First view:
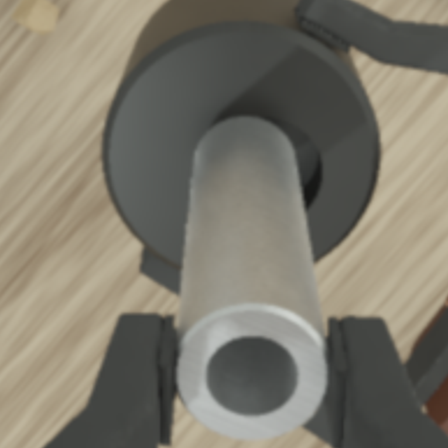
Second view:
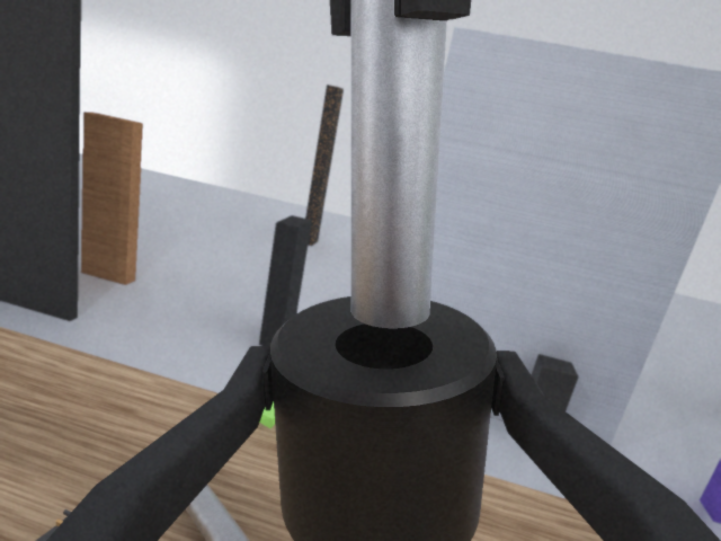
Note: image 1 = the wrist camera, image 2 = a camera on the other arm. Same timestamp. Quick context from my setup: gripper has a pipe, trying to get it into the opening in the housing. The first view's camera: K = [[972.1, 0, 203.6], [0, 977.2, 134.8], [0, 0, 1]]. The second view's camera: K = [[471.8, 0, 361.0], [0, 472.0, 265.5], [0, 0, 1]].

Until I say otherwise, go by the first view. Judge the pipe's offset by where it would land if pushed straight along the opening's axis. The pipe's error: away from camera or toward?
Toward the camera.
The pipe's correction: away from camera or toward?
Away from the camera.
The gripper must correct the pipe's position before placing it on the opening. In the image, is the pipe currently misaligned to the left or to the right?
To the left
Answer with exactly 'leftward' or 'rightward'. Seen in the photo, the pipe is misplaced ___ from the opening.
leftward
